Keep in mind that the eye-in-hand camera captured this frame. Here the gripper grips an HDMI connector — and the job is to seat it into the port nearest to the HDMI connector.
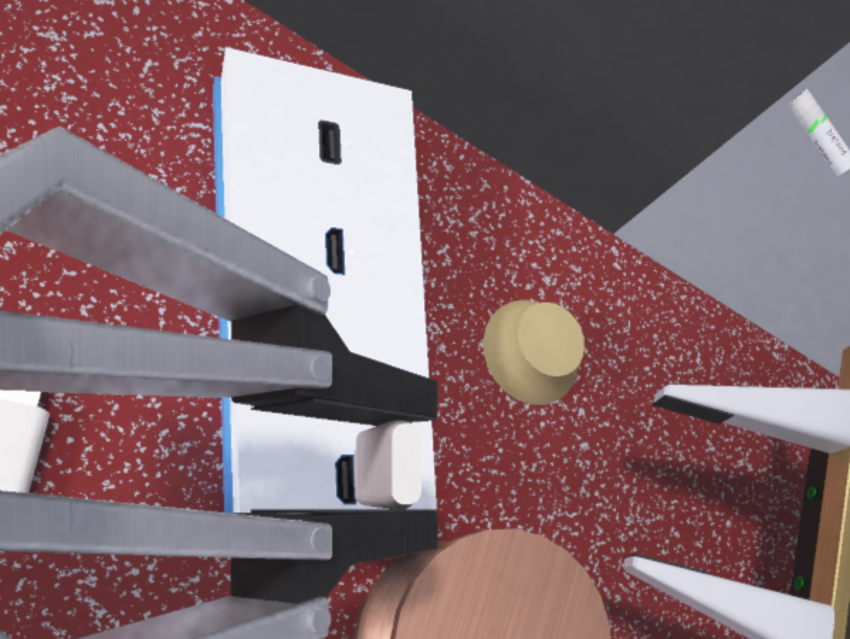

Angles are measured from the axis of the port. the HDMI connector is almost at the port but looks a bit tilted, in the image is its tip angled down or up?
its tip is angled up.
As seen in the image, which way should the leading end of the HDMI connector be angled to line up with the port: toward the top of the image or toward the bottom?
bottom
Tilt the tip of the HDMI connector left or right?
Left
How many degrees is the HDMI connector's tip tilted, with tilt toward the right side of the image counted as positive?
3°
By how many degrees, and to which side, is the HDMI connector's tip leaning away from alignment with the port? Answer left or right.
3 degrees, right
